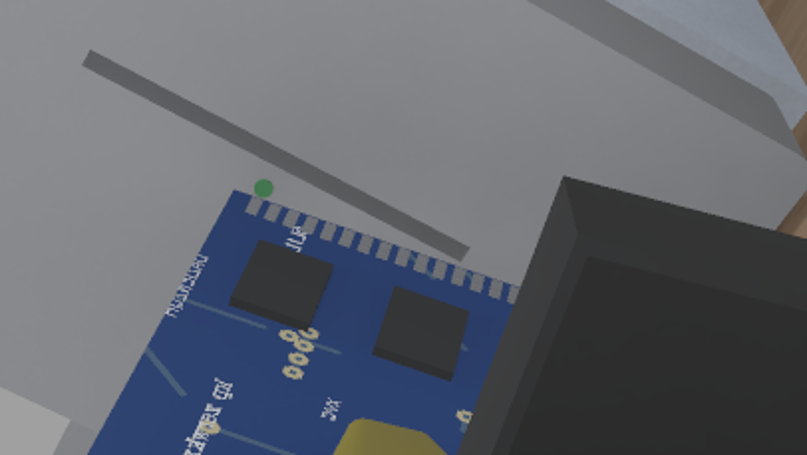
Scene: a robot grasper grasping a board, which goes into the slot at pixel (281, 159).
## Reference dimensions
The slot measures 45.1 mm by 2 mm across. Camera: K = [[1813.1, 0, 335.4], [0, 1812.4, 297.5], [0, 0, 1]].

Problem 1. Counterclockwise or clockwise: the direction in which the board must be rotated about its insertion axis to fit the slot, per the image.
clockwise

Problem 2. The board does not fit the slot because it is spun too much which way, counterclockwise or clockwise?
counterclockwise

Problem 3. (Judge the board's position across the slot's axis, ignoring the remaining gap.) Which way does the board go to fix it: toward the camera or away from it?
Toward the camera, 9.3 mm.

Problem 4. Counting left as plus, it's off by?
-15.8 mm

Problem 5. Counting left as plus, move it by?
15.8 mm

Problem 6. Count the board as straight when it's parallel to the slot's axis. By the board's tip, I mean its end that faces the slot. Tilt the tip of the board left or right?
Left
